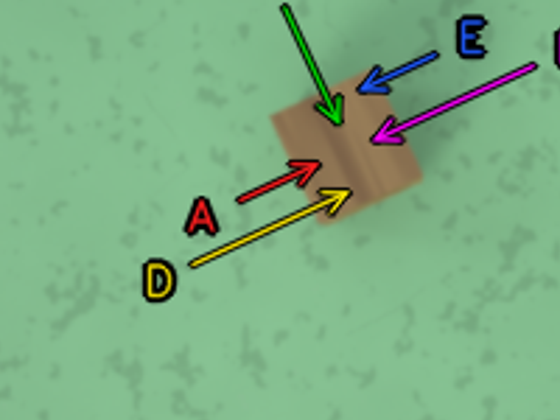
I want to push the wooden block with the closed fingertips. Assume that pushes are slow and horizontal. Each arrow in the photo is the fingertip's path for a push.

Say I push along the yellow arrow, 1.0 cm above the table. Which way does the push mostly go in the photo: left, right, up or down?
right

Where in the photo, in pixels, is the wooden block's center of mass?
[350, 150]

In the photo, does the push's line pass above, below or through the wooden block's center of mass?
Below it

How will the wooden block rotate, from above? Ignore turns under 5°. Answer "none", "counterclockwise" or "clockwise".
counterclockwise
